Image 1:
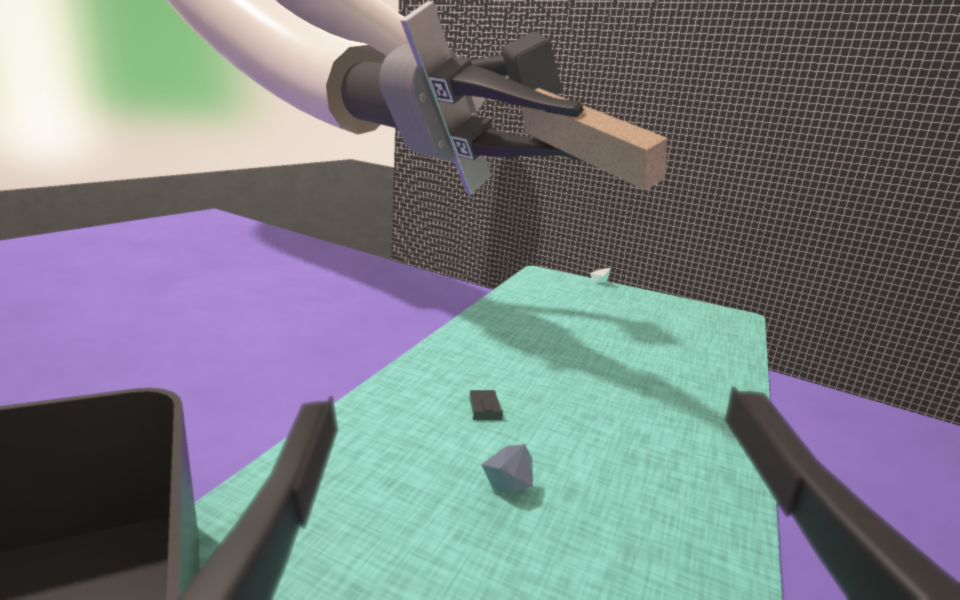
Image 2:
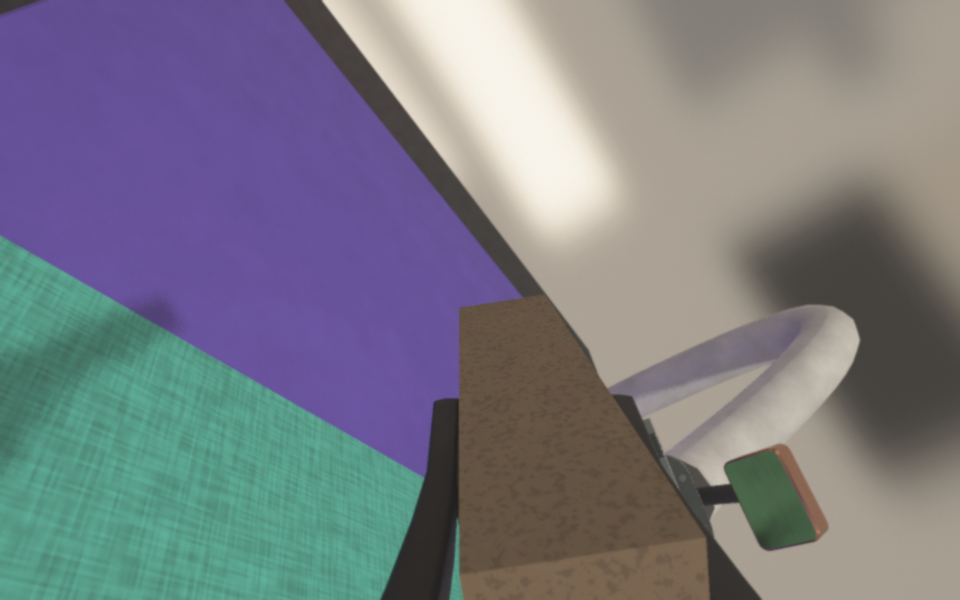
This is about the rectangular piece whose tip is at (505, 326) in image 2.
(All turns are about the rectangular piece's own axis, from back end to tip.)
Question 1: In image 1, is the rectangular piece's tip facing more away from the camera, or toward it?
toward

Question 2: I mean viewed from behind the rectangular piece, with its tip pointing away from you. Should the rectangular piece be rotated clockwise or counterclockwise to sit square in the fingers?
clockwise
